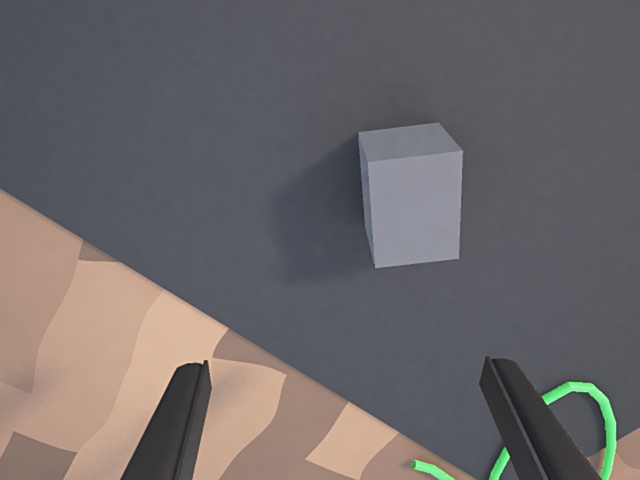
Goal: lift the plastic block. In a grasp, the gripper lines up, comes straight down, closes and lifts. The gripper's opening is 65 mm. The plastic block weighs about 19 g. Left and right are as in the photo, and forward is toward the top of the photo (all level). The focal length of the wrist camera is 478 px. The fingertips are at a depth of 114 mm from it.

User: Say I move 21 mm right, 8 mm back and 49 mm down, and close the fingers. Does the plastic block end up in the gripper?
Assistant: No.

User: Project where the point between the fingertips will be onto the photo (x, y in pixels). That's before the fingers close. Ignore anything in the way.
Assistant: [396, 281]

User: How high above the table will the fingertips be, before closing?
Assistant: 12 mm
